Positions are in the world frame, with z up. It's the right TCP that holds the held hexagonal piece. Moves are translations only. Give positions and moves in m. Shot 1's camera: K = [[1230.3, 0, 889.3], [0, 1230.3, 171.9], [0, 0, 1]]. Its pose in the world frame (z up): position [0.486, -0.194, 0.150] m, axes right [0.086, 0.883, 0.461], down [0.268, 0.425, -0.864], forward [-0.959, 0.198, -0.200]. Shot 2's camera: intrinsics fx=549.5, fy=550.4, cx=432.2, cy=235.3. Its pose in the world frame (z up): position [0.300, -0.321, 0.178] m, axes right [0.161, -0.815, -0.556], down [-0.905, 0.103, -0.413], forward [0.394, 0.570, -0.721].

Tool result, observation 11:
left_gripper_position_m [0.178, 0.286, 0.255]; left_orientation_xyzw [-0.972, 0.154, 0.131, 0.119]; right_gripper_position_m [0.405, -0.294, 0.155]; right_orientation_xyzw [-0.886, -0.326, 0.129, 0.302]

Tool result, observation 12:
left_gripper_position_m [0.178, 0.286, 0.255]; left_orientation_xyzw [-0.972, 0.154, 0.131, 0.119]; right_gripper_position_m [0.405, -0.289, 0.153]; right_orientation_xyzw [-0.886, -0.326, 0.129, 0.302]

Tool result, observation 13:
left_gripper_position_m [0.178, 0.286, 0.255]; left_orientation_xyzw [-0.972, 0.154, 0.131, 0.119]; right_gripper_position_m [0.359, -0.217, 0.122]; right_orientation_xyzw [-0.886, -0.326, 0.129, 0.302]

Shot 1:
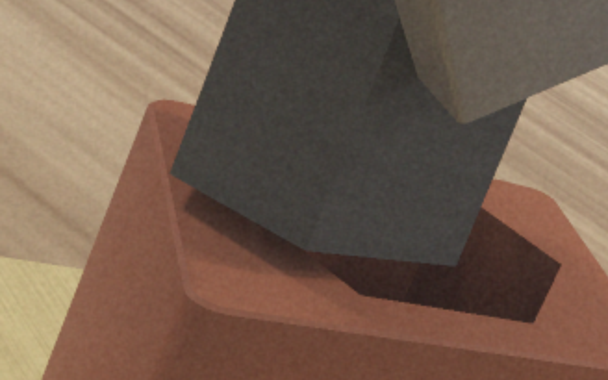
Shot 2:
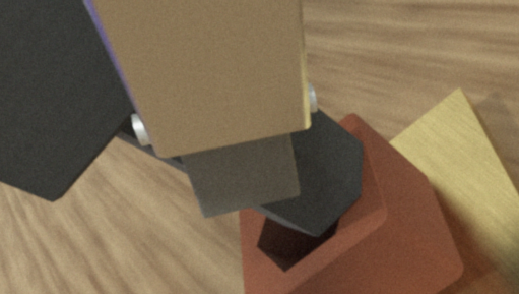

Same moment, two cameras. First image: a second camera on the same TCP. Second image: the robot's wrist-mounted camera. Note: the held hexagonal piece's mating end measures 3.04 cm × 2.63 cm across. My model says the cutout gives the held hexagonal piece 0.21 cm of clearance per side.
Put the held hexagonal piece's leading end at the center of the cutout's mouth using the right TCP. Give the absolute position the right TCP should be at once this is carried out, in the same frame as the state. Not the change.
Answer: [0.354, -0.209, 0.120]
